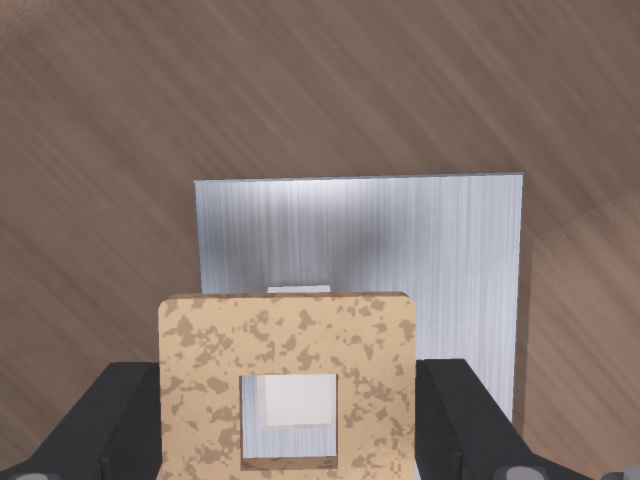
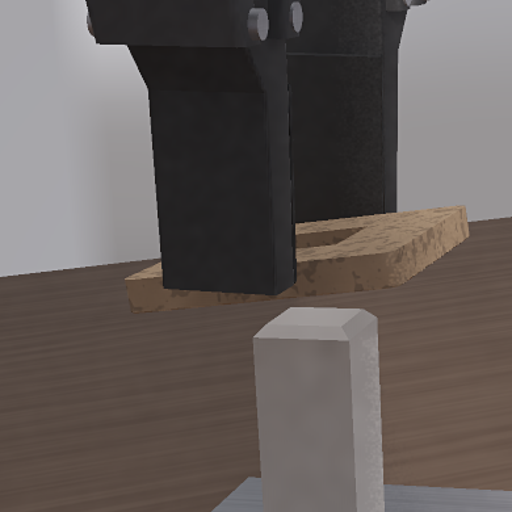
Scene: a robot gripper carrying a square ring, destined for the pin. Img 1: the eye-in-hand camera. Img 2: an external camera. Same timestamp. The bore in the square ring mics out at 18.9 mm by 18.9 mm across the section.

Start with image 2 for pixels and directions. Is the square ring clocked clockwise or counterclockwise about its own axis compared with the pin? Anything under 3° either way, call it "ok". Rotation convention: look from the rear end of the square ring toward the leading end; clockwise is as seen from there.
ok
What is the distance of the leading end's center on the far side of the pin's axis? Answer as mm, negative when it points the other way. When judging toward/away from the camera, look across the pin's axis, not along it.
-1.5
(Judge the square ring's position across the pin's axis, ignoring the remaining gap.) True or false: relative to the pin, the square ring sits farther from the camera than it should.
False
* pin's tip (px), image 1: (298, 394)
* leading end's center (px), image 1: (289, 411)
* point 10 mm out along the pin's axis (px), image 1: (297, 417)
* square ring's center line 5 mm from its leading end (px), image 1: (289, 421)
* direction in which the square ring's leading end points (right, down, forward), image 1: [-0.04, -0.09, 1.00]
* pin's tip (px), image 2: (315, 316)
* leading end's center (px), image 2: (308, 273)
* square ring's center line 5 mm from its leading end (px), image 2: (303, 245)
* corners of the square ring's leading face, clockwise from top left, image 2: (126, 315), (232, 261), (472, 235), (399, 287)
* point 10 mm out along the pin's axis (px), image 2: (312, 261)
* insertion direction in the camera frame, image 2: [0.03, 0.95, 0.30]
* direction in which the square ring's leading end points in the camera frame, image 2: [0.15, 0.96, 0.26]
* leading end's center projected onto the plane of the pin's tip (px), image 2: (310, 318)
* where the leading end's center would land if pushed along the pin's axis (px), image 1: (290, 393)
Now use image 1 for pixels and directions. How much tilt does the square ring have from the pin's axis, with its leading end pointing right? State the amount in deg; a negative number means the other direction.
0
